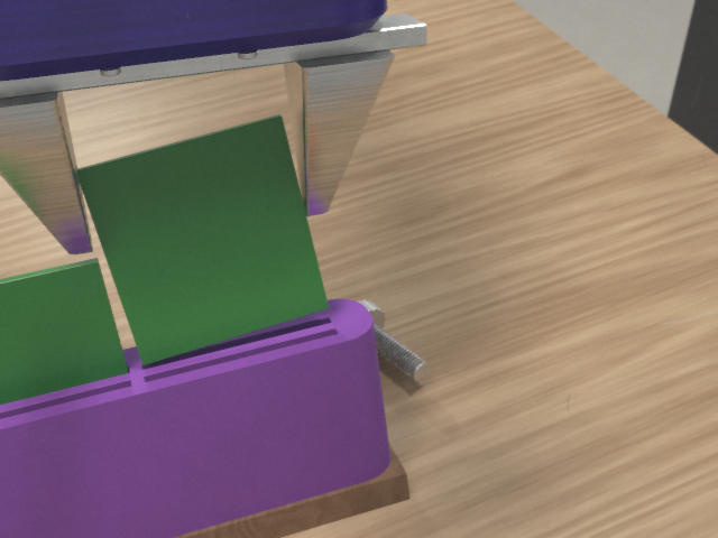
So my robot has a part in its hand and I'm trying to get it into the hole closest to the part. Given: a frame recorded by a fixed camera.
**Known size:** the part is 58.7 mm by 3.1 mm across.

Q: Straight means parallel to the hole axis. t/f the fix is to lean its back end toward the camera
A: true

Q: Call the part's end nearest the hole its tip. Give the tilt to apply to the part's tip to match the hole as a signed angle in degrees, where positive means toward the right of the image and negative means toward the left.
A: -4°

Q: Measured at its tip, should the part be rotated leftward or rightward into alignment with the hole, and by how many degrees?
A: Leftward, 4°

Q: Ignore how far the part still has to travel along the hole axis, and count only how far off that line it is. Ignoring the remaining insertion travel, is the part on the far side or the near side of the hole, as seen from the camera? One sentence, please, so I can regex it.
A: It is on the near side.

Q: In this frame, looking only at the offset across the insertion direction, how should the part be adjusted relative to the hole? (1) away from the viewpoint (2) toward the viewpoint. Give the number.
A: 1

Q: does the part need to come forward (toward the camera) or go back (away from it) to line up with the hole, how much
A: back, 1.7 mm
